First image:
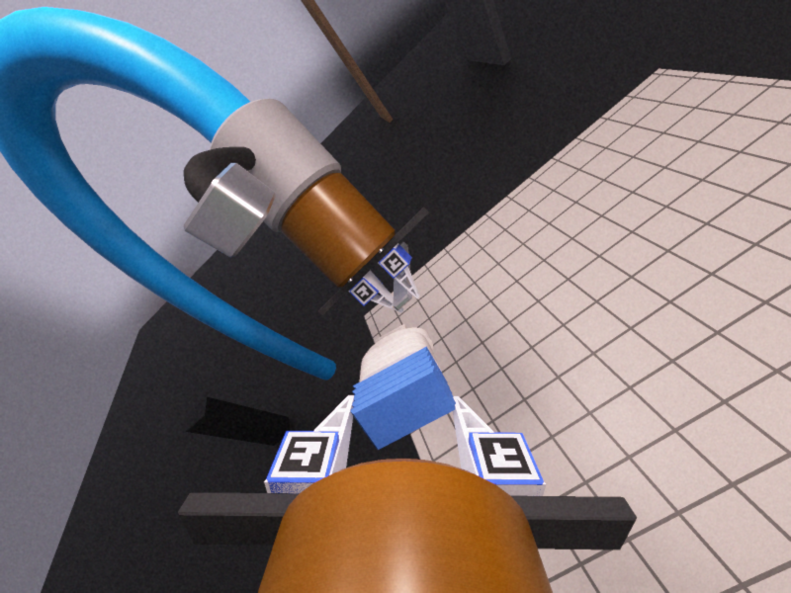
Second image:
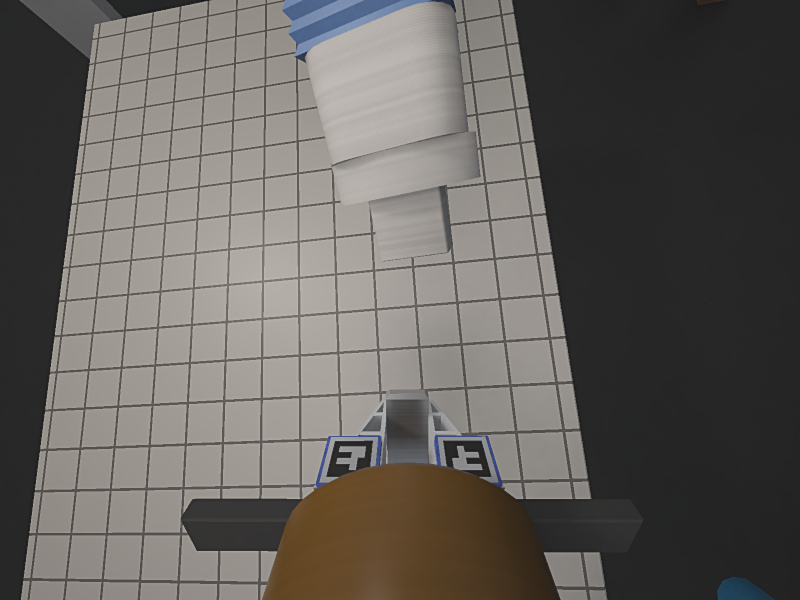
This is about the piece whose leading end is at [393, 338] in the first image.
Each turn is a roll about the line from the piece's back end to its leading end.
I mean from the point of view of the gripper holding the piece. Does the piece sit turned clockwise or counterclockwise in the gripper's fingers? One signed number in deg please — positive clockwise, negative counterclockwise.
-29
